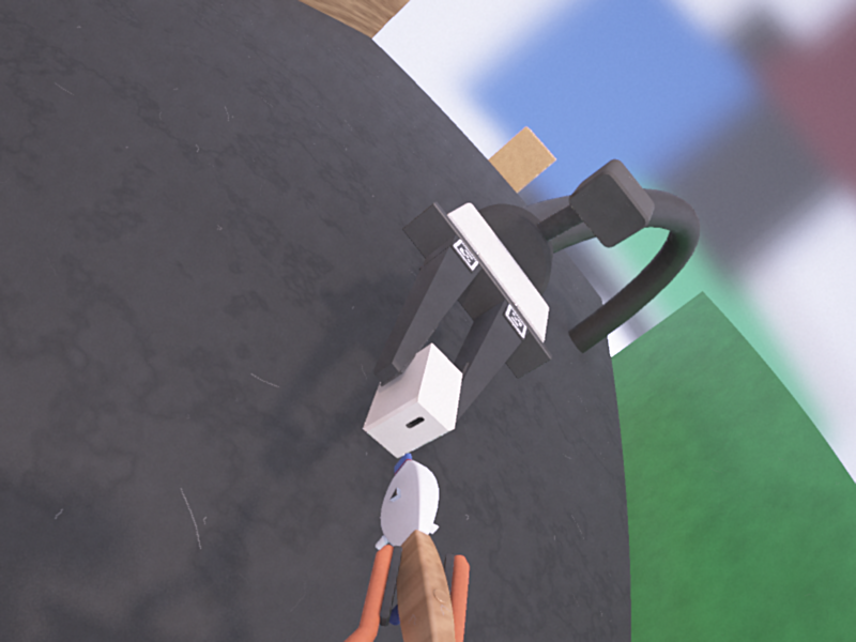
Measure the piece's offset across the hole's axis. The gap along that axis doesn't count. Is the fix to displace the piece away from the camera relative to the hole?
No
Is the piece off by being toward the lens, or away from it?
Away from the lens, 1.1 mm.
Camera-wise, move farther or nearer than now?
Nearer
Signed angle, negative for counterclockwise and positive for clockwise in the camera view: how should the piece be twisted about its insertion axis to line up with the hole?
13°
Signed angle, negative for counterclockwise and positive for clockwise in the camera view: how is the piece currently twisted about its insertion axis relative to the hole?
-13°
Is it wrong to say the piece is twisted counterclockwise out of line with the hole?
No
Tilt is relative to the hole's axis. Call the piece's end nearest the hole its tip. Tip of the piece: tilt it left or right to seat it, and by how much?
Right by 11°
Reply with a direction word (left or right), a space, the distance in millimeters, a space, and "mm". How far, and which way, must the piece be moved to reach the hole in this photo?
right 0.7 mm
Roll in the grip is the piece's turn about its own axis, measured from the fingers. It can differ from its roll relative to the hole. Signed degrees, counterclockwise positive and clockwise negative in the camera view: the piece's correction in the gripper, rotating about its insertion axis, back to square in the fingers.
29°
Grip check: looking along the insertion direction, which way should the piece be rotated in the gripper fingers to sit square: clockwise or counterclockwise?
Counterclockwise
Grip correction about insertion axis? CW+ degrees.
-29°
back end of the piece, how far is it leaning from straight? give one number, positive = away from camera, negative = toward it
-21°
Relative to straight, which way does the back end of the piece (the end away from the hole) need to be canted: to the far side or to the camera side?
Far side
